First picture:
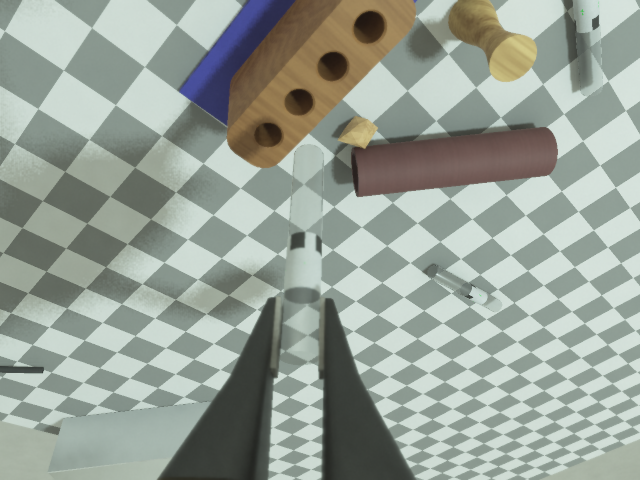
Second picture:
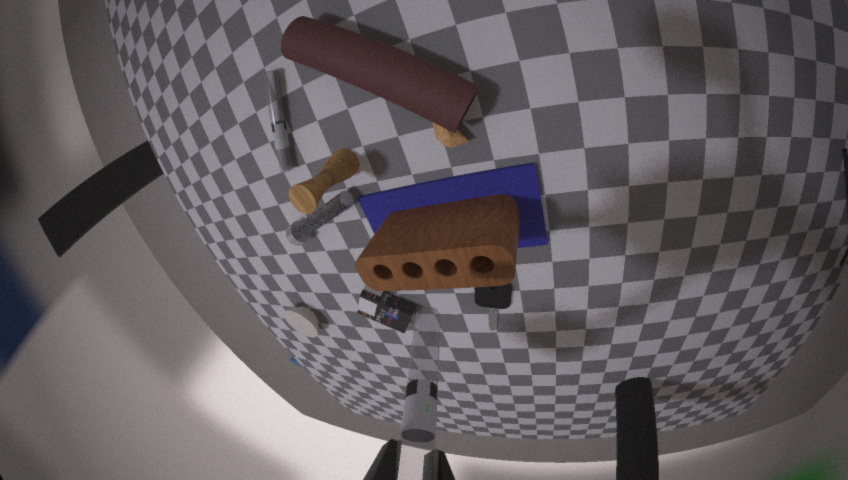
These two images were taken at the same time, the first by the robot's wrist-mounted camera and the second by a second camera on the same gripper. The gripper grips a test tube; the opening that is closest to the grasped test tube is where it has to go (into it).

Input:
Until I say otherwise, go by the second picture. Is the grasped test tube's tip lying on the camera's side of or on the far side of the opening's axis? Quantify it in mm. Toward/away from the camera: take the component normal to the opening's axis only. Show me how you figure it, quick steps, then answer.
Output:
The second picture: leading end at [428, 314], opening at [445, 268]
The first picture: leading end at [309, 153], opening at [298, 103]
Let g be the gap along the axis, d the offset away from the second picture's camera, and s the offset to the right in the second picture
s ≈ -0.2 mm
In the second picture it looks 20.3 mm out along the axis: 0.7 g + 0.71 d = 20.3
In the first picture it looks 16.7 mm out along the axis: 0.45 g - 0.88 d + 0.11 s = 16.7
Solving: g = 31.8 mm, d = -2.7 mm
Answer: Camera's side, 2.7 mm
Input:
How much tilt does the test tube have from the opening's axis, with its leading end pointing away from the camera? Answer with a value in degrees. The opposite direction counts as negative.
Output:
11
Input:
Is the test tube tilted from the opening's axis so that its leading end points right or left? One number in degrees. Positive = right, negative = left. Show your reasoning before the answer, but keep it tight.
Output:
Leading end at [428, 314]
50 mm back along its center line: [418, 425]
If it were straight, that would be at [385, 427]
The difference has a component of 29.6 px right
At about 3.23 px/mm, that's 29.6 / 3.23 = 9.2 mm
Its tail end leans asin(9.2 / 50) = 11° that way, so its leading end points left
Answer: -11
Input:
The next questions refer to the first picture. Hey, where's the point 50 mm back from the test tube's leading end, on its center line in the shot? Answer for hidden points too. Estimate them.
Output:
[302, 284]
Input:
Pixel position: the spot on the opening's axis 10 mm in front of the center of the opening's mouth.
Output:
[301, 116]
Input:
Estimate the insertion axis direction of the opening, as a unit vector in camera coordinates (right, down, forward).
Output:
[-0.11, -0.67, 0.73]
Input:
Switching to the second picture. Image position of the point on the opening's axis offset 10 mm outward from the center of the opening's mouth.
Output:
[440, 283]
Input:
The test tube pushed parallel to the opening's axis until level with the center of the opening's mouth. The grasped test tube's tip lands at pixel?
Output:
[446, 264]
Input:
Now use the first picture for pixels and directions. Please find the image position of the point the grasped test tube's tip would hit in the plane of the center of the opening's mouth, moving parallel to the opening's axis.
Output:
[301, 109]
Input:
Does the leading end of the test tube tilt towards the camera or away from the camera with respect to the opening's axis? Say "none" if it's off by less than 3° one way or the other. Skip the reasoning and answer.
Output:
Towards
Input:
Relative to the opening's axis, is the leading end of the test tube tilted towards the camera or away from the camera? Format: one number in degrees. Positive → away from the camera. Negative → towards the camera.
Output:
-12
